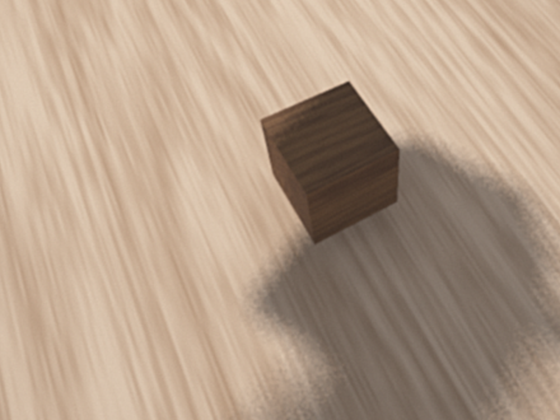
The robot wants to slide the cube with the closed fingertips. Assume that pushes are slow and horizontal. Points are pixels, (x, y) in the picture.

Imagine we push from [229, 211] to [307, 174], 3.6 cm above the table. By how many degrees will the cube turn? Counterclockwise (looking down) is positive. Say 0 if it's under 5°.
18
